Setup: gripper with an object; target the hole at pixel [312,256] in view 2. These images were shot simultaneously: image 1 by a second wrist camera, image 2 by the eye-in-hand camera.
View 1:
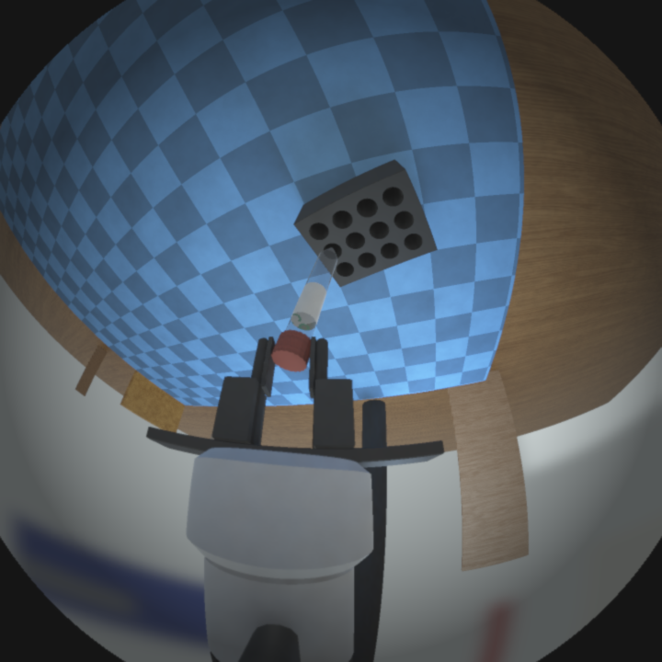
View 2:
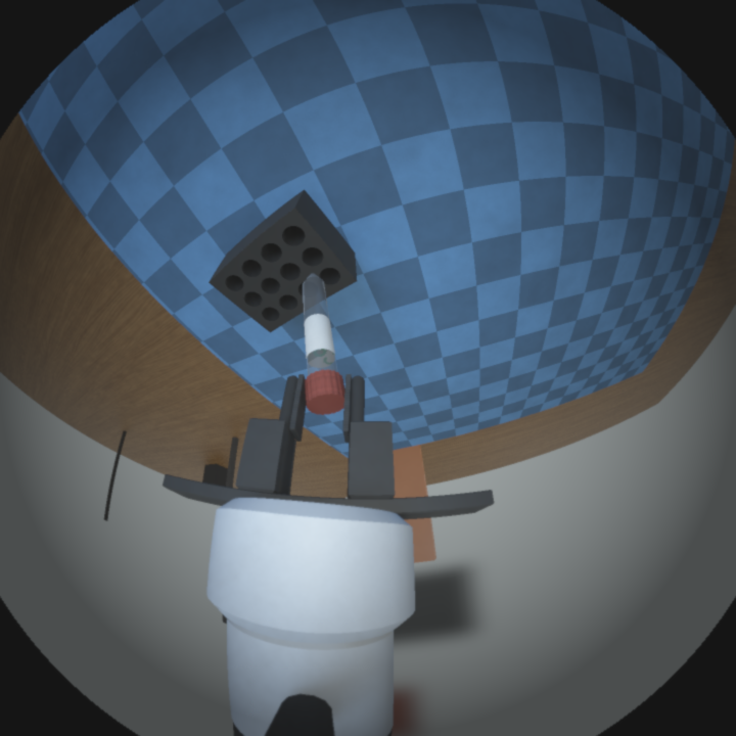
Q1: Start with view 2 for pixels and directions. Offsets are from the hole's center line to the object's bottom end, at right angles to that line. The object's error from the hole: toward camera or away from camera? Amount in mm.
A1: Away from camera, 8.6 mm.
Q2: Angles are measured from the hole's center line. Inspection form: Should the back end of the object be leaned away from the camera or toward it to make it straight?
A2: The back end should be leaned 2° away from the camera.
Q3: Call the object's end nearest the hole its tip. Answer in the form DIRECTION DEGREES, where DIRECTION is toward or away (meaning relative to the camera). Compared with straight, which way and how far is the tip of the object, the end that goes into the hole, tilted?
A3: away 2
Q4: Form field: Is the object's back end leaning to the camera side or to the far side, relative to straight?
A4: The back end leans 2° to the camera side.
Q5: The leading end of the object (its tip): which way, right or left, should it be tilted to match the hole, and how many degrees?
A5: Right, 7°
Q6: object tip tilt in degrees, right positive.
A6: -7
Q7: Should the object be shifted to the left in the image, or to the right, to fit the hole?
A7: It should be shifted to the left.
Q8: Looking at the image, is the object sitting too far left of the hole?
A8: No
